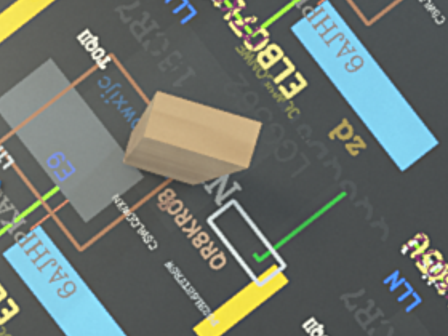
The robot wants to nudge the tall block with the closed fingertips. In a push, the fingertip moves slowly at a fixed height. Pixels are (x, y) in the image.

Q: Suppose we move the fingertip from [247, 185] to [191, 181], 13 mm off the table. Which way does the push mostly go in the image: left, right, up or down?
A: left

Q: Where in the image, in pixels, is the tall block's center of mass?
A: [178, 146]

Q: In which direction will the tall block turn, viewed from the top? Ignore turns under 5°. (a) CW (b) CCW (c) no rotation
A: a
